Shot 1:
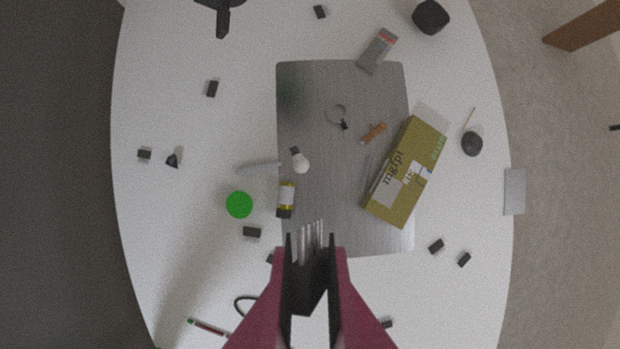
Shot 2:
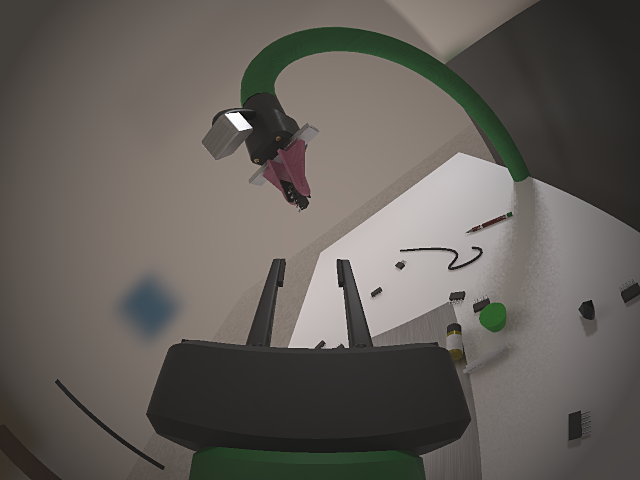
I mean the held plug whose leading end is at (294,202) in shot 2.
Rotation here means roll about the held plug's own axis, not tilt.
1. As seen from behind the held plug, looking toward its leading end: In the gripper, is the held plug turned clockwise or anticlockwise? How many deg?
15° anticlockwise
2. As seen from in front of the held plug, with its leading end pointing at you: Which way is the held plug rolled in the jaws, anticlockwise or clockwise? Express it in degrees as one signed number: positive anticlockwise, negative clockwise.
-15
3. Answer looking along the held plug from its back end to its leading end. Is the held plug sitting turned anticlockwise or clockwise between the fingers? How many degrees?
15° anticlockwise
